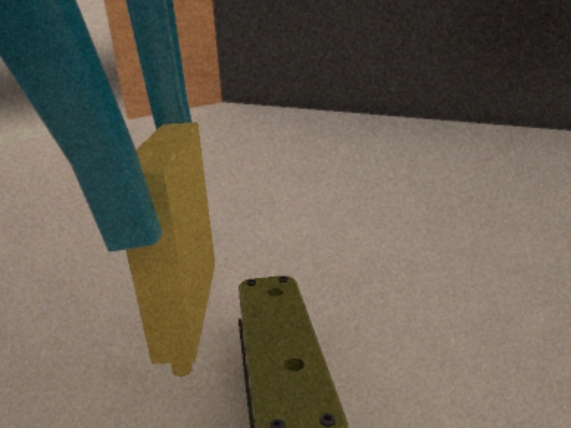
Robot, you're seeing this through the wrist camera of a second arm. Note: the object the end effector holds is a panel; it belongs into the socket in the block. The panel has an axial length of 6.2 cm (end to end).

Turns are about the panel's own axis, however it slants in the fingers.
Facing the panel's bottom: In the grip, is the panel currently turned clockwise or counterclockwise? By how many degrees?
0.7 degrees clockwise
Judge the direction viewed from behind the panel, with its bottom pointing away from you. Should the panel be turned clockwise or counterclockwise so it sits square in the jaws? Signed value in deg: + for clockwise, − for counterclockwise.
0.7
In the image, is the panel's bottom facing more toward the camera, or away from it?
away
